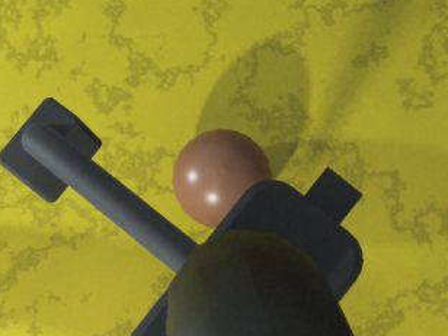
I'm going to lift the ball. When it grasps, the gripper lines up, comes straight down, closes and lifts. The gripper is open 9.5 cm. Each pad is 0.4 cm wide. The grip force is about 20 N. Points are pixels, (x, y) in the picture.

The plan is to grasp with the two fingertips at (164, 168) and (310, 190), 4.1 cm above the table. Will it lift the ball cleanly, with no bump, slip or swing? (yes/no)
yes
